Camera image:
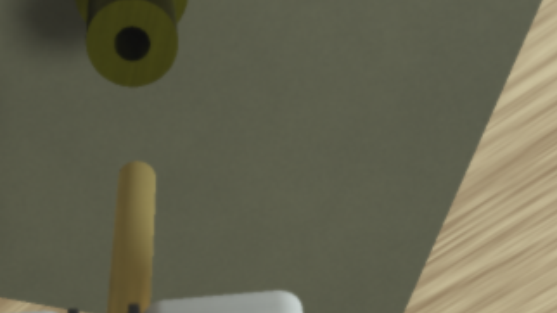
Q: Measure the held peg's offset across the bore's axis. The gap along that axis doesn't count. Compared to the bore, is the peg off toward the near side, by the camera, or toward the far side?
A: Toward the far side, 4.1 mm.

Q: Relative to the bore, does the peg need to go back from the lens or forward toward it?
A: Forward toward the lens, 4.1 mm.

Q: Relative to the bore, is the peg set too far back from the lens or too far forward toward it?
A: Too far back from the lens, 4.1 mm.

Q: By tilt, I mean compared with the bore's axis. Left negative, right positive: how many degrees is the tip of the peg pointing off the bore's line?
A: 2°
